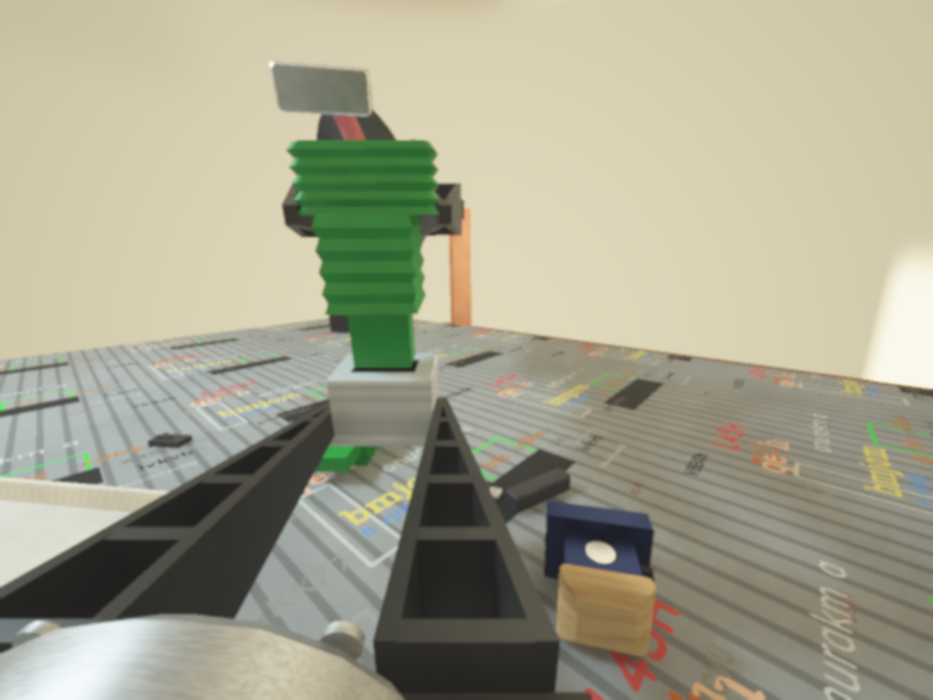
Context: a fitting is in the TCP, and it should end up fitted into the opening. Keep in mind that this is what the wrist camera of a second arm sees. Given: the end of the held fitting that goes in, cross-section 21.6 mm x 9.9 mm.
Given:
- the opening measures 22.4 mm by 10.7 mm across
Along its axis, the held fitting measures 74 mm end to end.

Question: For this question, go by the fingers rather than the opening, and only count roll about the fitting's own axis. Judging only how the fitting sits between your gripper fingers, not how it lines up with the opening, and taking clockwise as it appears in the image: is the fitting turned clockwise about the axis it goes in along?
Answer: Yes
